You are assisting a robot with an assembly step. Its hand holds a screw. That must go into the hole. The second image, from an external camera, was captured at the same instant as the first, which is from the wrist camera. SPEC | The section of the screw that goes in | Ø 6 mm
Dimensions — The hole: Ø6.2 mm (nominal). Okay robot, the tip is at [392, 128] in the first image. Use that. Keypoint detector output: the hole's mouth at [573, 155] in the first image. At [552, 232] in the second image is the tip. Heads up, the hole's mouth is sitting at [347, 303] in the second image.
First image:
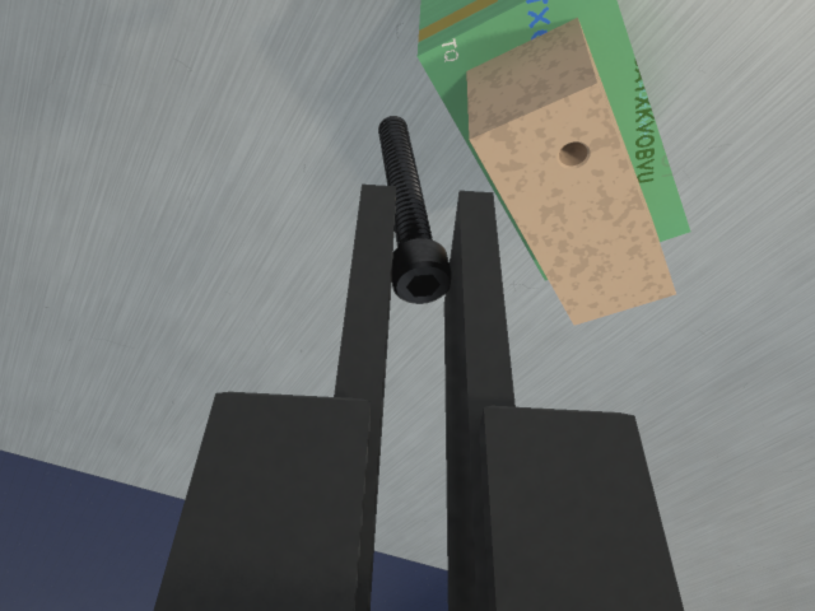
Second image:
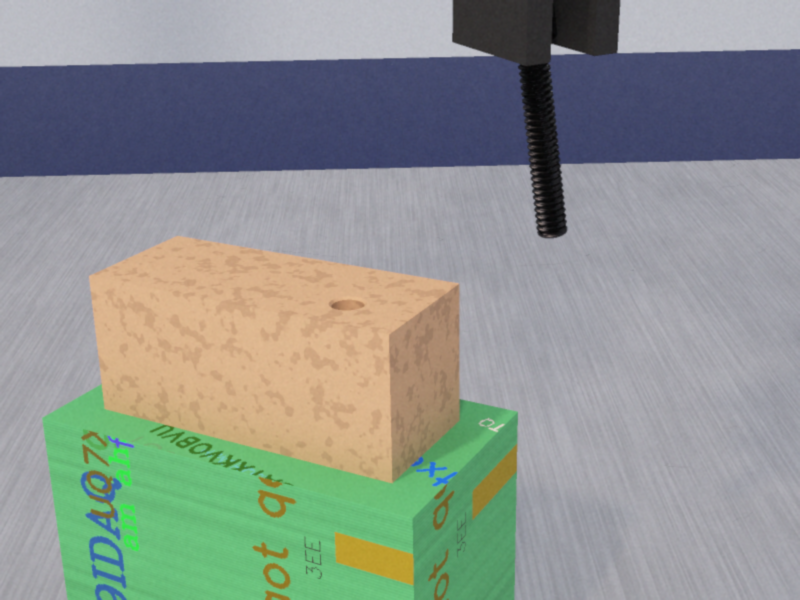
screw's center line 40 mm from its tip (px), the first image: [420, 269]
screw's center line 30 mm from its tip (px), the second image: [535, 81]
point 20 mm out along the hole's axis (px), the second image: [344, 199]
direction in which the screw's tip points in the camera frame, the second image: [0.15, 0.88, 0.44]
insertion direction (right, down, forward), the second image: [0.02, 0.93, 0.36]
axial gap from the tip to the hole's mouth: 10 mm
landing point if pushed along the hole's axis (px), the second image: [551, 279]
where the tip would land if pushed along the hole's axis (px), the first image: [395, 102]
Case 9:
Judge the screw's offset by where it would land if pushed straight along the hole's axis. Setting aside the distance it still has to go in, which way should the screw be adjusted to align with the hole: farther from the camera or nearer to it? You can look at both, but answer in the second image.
Nearer
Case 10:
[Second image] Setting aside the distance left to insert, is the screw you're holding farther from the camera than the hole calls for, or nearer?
Farther
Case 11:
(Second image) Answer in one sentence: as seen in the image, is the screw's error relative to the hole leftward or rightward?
Its error is rightward.
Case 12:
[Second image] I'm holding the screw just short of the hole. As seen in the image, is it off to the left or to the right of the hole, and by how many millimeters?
To the right, 39 mm
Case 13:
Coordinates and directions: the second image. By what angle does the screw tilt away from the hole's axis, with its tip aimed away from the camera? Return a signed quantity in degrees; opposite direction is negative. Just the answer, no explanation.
+5
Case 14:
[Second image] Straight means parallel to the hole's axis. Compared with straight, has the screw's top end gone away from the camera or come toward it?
Toward
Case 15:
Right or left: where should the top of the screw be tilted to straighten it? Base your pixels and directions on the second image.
right
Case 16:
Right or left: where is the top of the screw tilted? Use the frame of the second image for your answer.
left
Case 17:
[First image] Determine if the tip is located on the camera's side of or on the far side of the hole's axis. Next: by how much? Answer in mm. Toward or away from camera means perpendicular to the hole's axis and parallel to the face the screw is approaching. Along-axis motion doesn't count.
camera's side, 17 mm
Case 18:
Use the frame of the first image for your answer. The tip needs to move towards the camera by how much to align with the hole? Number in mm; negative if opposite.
-17
